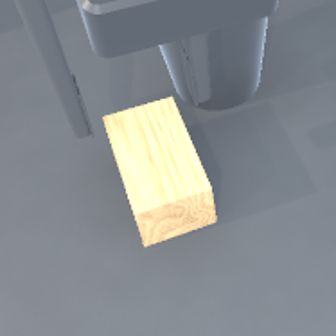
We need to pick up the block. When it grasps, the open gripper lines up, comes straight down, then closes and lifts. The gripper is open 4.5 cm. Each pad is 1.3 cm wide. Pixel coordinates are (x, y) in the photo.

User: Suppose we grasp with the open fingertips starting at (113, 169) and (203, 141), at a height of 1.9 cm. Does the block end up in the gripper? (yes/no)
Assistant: yes
